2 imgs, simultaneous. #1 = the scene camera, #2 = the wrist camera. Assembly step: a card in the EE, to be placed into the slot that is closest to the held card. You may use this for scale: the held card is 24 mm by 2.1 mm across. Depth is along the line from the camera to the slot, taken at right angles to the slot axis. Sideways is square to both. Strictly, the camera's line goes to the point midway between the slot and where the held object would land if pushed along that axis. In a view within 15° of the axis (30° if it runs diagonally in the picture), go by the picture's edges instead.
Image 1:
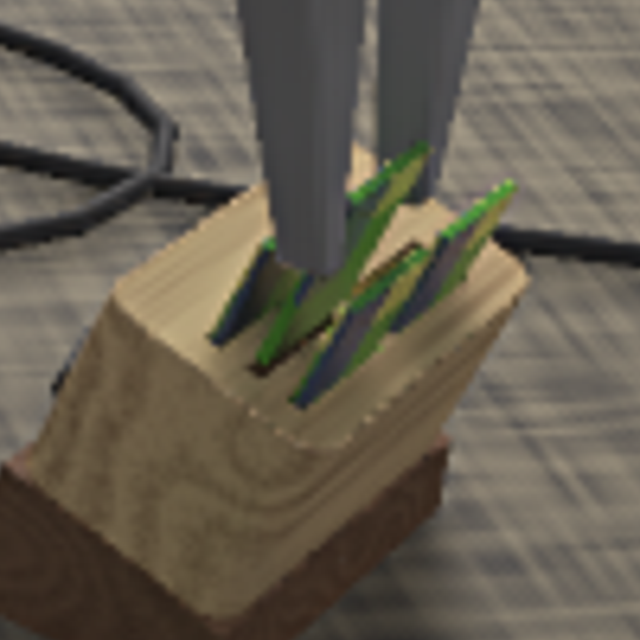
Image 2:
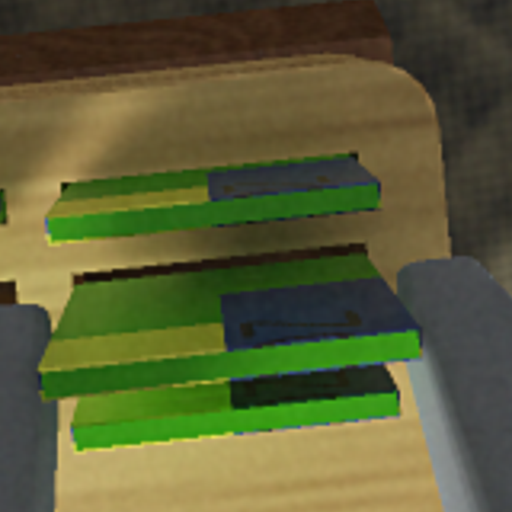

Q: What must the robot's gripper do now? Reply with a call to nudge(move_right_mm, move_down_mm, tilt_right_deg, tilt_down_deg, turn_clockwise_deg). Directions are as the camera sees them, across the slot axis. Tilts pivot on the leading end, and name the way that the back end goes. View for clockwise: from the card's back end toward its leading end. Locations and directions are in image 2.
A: nudge(0.0, -0.1, 0, 0, 0)
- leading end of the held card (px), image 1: (299, 331)
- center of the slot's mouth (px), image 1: (294, 342)
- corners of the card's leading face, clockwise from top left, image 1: (254, 357), (332, 297), (343, 306), (265, 366)
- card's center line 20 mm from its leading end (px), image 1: (354, 233)
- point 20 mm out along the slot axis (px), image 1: (349, 244)
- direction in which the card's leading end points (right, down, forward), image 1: [-0.32, 0.73, 0.61]
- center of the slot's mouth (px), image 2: (221, 275)
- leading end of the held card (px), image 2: (221, 281)
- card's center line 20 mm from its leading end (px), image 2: (227, 327)
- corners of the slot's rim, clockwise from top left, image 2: (71, 274), (366, 242), (369, 277), (75, 309)
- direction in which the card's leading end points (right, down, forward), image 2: [-0.05, -0.13, 0.99]
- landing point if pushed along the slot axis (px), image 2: (221, 276)
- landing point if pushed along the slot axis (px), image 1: (293, 342)
